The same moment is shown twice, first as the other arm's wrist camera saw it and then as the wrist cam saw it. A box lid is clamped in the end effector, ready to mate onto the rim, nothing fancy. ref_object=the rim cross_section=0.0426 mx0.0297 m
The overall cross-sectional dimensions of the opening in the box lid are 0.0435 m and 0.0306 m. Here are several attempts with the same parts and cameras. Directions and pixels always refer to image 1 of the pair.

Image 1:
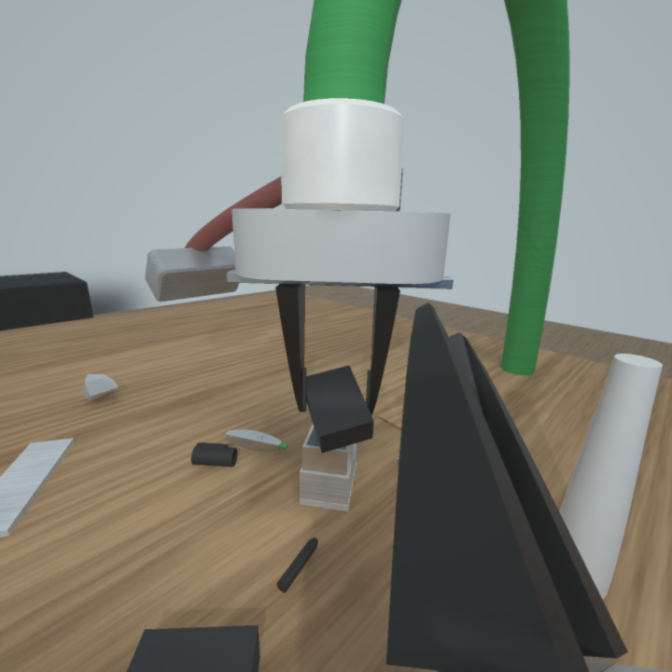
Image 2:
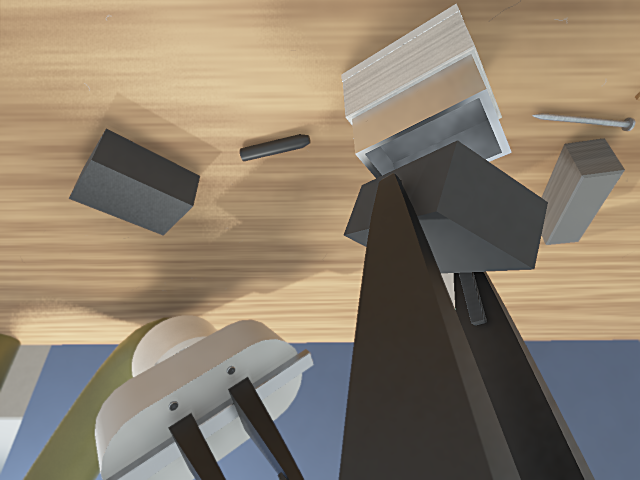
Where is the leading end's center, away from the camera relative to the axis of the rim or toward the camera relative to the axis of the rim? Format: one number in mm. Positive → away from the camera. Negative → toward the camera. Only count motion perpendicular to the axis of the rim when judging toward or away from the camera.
-1.6
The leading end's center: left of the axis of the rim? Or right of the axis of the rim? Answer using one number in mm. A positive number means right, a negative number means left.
+3.8
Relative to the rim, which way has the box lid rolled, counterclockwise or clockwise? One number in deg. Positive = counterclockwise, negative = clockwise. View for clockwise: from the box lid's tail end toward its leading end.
+26
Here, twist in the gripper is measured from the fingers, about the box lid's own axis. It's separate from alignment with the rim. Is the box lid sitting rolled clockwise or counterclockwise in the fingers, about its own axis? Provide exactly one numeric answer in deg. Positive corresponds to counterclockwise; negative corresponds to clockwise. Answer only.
+20
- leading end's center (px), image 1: [336, 415]
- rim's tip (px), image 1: [330, 431]
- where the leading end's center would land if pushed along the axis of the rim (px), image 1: [336, 433]
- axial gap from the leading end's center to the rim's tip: 13.5 mm

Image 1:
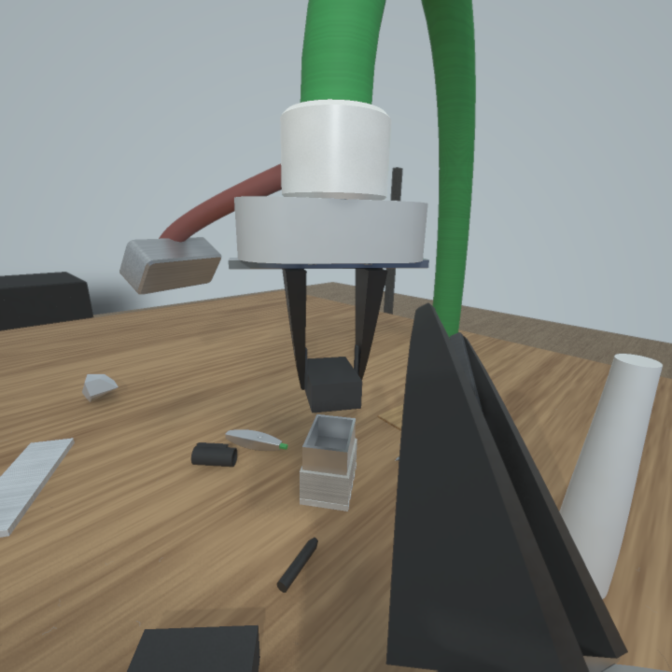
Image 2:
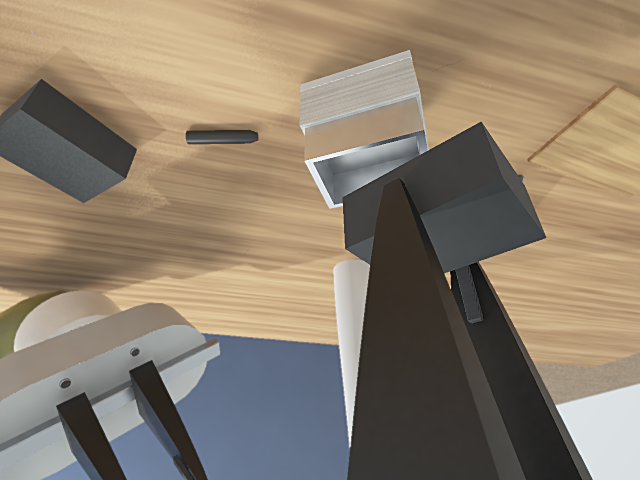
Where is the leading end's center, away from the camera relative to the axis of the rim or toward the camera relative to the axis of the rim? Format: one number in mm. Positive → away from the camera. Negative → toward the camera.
+20.1
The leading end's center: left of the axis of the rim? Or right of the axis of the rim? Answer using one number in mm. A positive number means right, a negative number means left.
-1.3
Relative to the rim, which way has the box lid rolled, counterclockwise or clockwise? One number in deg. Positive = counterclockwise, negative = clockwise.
+22
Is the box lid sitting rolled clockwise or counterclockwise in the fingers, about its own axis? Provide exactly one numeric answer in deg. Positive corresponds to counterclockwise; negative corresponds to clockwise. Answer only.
0
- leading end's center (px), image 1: [329, 395]
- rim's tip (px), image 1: [330, 431]
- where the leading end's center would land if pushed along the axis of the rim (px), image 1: [329, 416]
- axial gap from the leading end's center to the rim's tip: 18.0 mm

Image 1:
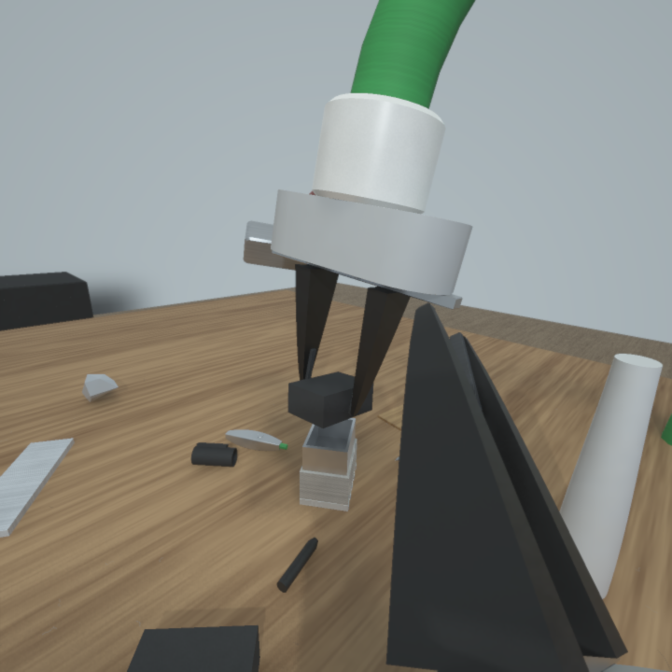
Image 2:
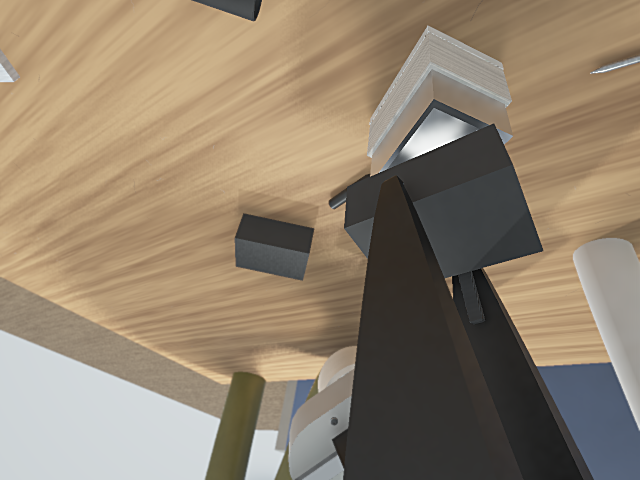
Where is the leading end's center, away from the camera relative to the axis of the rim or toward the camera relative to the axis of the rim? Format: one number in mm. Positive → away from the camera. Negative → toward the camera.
-0.2
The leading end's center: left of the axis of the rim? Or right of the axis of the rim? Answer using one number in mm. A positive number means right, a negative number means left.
-0.3
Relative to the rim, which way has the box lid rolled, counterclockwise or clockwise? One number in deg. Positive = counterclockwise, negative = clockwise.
-35
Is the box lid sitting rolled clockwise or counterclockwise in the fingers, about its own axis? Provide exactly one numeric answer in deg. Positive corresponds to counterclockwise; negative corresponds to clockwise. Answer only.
-9
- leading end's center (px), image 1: [330, 411]
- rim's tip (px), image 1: [330, 431]
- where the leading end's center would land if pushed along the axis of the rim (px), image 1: [330, 431]
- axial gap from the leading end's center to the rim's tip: 15.9 mm

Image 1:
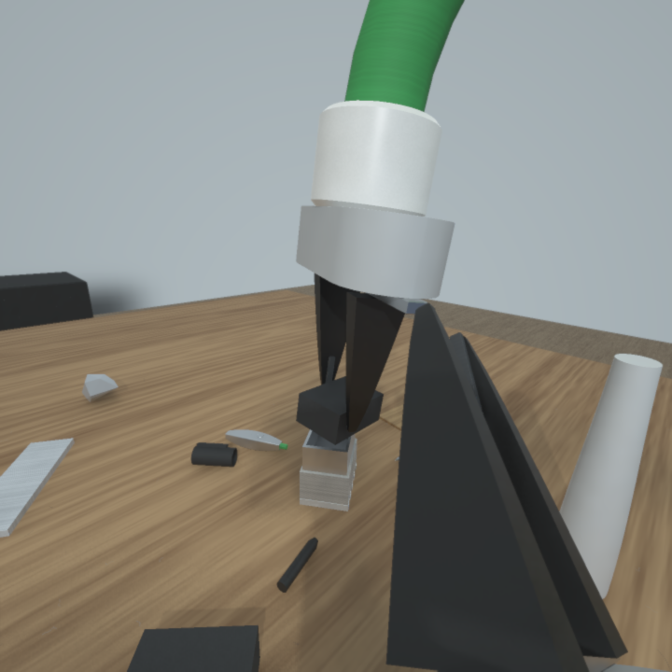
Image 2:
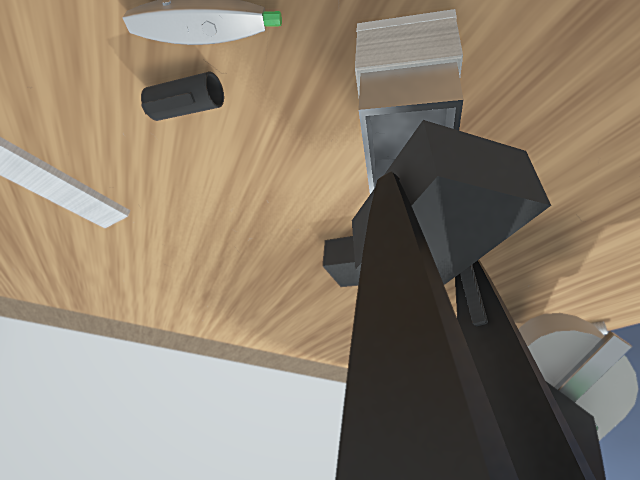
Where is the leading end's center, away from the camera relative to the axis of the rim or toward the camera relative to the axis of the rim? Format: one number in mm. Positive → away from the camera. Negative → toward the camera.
-4.5
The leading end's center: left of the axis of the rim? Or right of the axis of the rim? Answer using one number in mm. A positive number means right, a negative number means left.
+5.2
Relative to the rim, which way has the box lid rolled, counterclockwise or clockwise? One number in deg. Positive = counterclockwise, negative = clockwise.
-31
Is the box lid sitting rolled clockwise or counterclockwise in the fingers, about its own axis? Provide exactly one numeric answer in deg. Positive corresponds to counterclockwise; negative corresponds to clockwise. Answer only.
+29
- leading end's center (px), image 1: [338, 420]
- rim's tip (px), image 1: [330, 431]
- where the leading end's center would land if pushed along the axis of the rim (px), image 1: [338, 435]
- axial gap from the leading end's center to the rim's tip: 11.4 mm

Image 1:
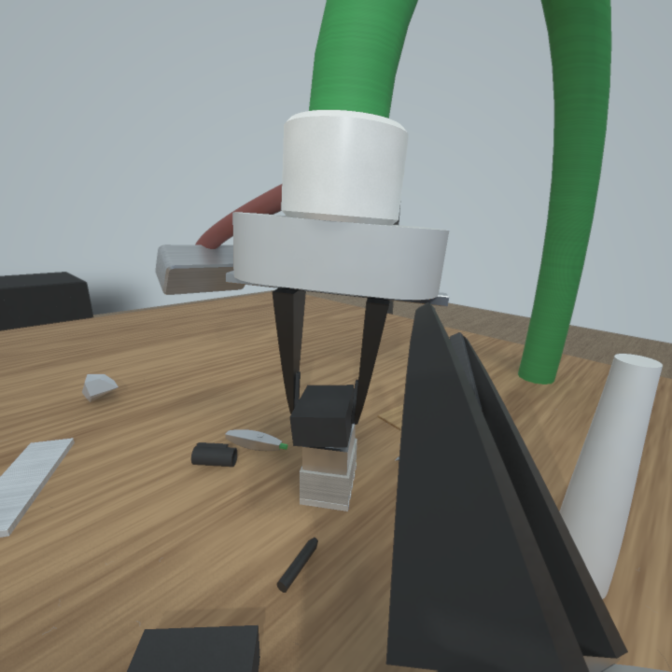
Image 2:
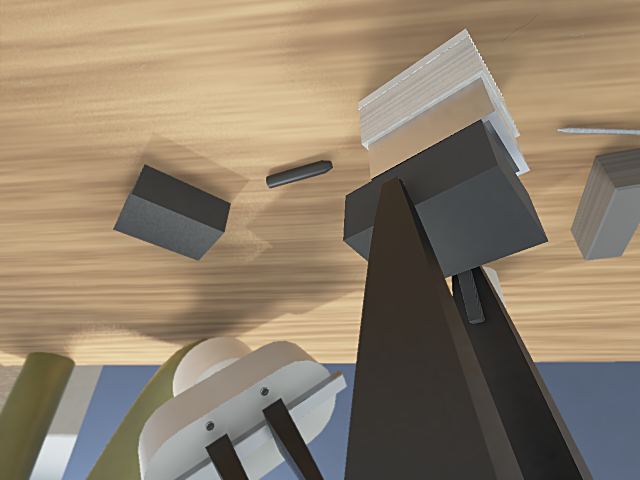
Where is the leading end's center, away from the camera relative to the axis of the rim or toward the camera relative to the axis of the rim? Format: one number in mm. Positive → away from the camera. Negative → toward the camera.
-5.2
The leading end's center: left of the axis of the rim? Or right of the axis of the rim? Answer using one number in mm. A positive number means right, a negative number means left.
-2.8
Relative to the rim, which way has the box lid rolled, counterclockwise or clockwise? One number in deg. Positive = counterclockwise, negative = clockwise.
+1
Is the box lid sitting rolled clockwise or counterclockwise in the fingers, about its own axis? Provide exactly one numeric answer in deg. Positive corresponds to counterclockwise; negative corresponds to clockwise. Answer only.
0
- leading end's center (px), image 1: [326, 427]
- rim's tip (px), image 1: [330, 431]
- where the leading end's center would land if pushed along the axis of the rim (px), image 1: [326, 435]
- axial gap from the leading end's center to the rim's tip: 6.8 mm
